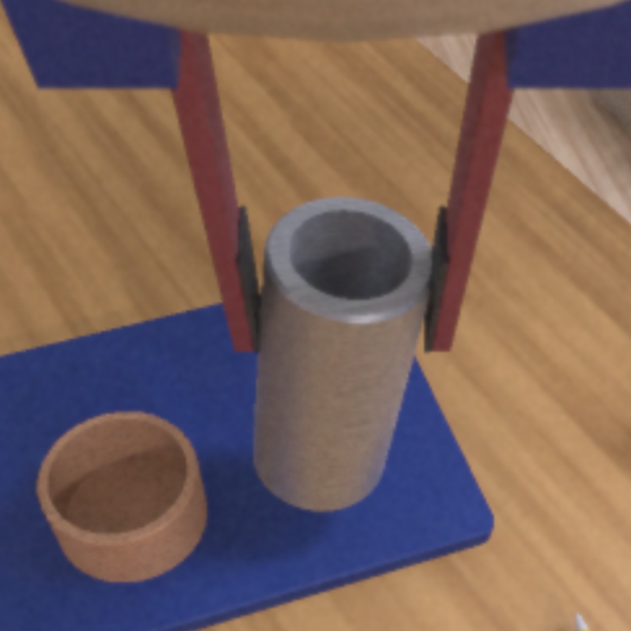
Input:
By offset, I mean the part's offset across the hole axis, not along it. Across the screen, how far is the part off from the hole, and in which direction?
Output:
39.1 mm to the right
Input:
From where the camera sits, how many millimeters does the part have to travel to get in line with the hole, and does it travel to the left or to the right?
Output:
39.1 mm, to the left
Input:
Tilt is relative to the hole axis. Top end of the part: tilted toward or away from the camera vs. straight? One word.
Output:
toward
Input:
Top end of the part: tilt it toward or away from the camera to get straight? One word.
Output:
away
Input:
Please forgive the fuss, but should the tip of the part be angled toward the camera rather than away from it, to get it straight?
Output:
Yes
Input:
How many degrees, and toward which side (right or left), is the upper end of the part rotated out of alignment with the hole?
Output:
6° to the right
